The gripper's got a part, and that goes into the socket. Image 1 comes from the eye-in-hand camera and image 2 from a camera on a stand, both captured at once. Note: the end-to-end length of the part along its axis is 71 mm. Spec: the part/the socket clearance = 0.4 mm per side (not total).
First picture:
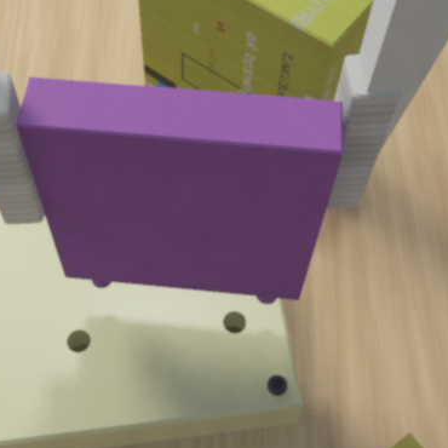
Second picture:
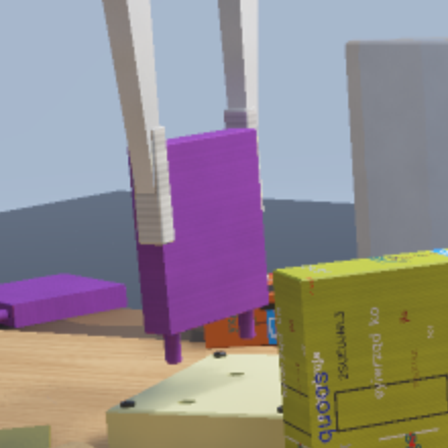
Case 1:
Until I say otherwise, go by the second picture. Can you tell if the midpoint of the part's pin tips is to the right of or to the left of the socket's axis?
Right
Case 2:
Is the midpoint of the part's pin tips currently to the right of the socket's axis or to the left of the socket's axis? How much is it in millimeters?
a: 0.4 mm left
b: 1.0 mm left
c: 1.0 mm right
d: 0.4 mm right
c
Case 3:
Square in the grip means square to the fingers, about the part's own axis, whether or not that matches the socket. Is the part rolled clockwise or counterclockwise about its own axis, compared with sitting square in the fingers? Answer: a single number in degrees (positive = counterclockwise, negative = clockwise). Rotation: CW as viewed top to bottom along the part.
-9.3
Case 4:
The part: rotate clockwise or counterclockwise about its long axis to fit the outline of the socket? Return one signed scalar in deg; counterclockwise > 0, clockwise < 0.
+13.2
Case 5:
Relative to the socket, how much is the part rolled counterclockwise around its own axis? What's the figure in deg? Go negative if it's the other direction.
-13.2
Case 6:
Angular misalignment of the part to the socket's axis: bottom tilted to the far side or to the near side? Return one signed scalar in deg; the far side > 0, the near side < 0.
0.0
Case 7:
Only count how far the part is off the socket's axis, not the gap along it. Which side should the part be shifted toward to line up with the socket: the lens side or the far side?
the far side
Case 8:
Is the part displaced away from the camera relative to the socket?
No
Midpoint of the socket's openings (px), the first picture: (157, 331)
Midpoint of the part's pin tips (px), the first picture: (183, 287)
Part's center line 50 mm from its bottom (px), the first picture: (181, 178)
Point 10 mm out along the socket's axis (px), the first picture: (155, 316)
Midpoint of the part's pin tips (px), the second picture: (211, 350)
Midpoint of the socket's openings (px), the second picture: (211, 387)
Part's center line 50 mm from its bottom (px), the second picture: (199, 200)
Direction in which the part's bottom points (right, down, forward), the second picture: [0.03, 0.96, 0.28]
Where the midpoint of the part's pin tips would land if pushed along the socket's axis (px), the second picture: (215, 393)
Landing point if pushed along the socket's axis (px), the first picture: (184, 310)
